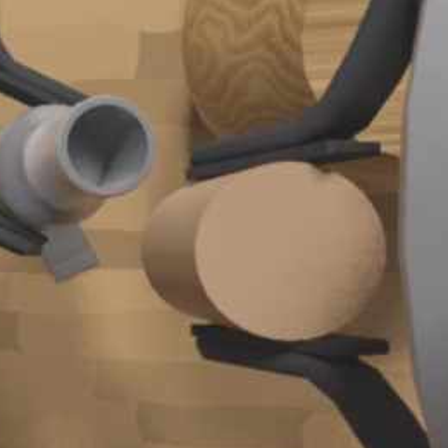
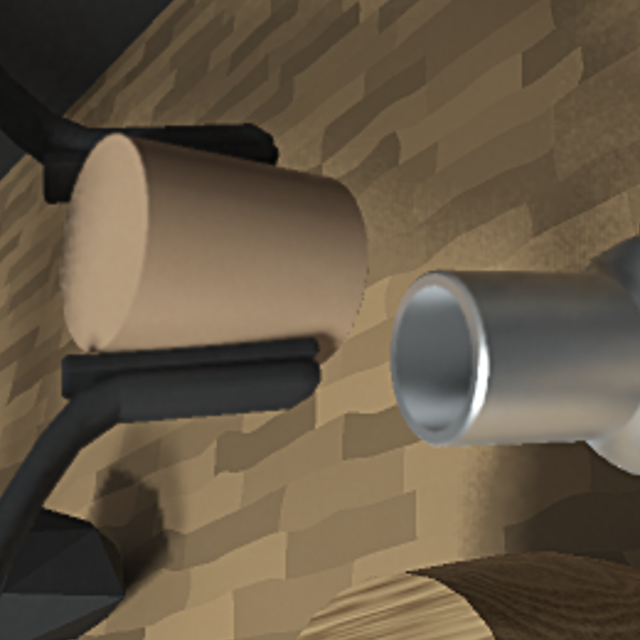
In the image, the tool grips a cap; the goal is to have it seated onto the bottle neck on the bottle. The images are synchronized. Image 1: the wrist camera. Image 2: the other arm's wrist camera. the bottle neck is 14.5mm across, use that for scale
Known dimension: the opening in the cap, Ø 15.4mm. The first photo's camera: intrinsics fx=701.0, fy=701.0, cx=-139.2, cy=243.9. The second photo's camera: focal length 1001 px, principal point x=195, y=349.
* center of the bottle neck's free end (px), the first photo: x=107, y=145
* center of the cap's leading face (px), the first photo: x=212, y=250
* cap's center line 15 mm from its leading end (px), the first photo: x=259, y=250
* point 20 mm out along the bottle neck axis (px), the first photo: x=183, y=117
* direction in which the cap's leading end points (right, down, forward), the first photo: [0.13, 0.01, 0.99]
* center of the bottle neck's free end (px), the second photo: x=431, y=358
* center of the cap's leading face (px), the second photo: x=309, y=274
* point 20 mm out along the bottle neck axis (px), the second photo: x=199, y=362
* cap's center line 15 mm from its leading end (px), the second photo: x=174, y=254
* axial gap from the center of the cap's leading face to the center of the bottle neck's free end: 2.5 mm
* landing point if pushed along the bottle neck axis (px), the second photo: x=331, y=274
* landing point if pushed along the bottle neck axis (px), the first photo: x=202, y=251

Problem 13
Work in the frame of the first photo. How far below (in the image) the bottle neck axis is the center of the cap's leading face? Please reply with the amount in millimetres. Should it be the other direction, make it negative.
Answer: 17.1

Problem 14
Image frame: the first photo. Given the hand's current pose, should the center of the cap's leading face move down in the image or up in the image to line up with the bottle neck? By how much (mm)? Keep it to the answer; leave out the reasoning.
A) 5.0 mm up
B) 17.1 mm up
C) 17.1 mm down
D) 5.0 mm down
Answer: B

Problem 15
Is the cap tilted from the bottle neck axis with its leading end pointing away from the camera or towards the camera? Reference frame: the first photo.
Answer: away

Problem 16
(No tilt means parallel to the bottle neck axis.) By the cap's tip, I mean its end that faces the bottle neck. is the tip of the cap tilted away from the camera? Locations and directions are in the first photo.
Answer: yes

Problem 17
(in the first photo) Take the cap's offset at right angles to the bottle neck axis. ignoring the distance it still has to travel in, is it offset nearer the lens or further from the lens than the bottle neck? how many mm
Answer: further from the lens, 10.9 mm

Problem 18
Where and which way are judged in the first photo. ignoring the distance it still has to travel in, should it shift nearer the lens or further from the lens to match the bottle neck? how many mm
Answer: nearer the lens, 10.9 mm

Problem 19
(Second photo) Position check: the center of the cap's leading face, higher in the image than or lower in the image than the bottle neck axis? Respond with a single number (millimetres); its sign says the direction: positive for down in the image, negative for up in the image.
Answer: -7.6

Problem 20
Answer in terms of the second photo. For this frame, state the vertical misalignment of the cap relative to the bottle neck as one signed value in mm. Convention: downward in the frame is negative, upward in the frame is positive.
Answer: +7.6 mm

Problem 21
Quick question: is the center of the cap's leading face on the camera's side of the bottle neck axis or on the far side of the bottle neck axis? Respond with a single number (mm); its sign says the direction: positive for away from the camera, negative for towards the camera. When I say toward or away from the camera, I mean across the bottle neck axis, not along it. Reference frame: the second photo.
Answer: 18.9

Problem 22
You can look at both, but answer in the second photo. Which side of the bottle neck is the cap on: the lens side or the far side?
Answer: the far side
